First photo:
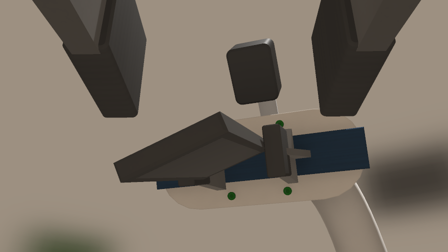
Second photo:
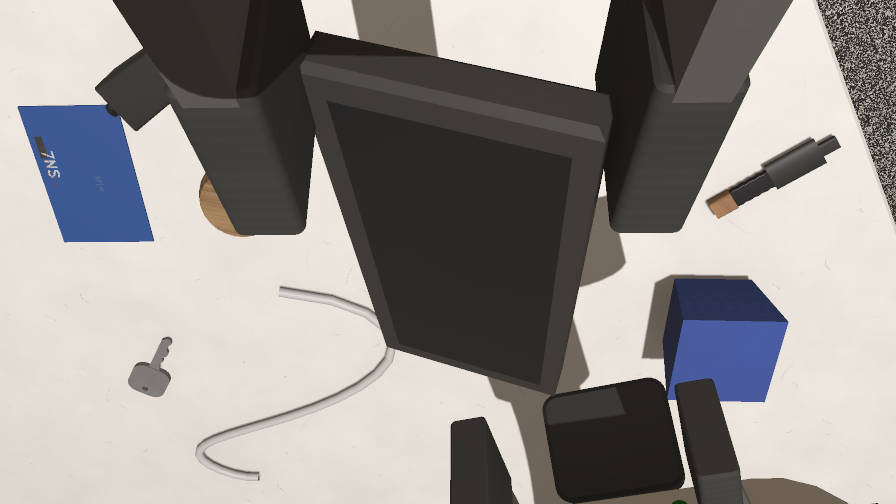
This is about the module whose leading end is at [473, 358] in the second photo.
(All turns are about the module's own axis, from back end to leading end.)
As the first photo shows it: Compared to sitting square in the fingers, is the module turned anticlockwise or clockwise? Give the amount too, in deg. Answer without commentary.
Anticlockwise, 18 deg
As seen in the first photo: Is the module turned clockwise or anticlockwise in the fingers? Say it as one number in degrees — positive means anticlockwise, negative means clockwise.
18
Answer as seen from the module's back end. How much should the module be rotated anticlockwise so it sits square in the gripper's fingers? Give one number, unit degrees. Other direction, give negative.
18
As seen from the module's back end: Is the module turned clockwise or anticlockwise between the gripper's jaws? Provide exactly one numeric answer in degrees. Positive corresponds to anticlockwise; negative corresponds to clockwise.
-18
